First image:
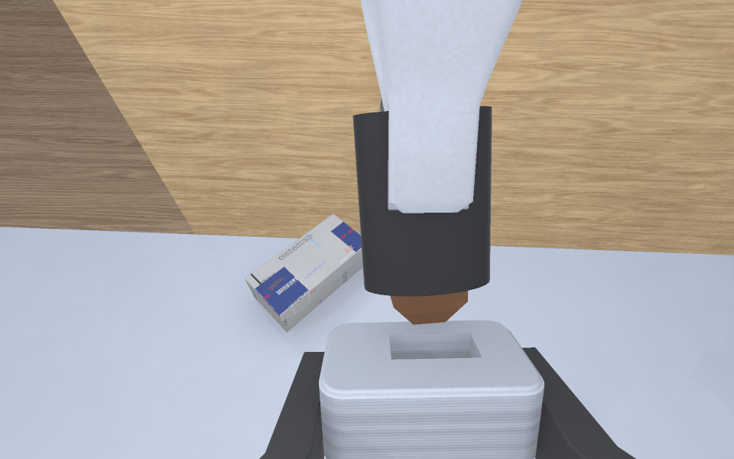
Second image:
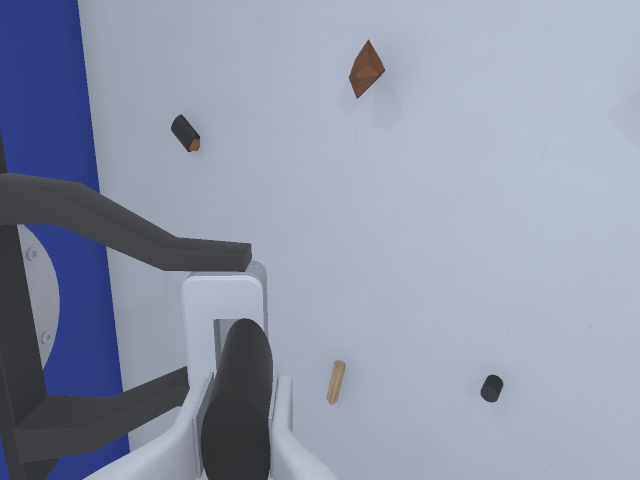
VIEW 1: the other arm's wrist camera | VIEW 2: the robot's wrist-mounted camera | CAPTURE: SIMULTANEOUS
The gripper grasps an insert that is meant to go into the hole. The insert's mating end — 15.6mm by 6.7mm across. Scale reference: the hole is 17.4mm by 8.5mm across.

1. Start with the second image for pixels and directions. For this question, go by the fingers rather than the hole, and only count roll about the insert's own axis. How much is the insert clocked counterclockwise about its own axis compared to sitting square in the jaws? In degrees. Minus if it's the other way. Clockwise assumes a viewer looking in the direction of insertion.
+4
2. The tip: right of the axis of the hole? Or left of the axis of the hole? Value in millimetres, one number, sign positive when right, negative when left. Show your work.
Tip at (250, 348), hole at (228, 345)
Gap along the axis ≈ 1.9 mm
Pushed straight in, it lands at (251, 345)
Its miss has a component of 21.6 px right
Scale that way ≈ 3.28 px/mm
Offset = 21.6 / 3.28 = 6.6 mm
=> +6.6
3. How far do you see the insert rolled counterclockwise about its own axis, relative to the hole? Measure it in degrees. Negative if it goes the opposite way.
+4
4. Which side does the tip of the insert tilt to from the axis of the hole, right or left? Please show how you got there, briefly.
Tip at (250, 348)
30 mm back along its center line: (242, 409)
If it were straight, that would be at (235, 413)
The difference has a component of 5.3 px right
At about 4.31 px/mm, that's 5.3 / 4.31 = 1.2 mm
Its tail end leans asin(1.2 / 30) = 2° that way, so its tip points left
=> left
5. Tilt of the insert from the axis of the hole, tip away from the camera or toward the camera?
away
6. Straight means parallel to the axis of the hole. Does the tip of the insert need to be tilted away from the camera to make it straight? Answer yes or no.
no
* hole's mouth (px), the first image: (432, 345)
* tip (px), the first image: (427, 320)
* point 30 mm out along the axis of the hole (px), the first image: (436, 200)
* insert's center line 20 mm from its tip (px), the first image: (425, 231)
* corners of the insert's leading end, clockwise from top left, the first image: (410, 318), (441, 315), (445, 322), (413, 324)
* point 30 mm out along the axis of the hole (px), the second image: (207, 408)
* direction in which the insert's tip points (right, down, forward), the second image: [-0.08, -0.21, 0.97]
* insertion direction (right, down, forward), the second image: [-0.03, -0.25, 0.97]
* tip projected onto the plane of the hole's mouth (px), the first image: (427, 327)
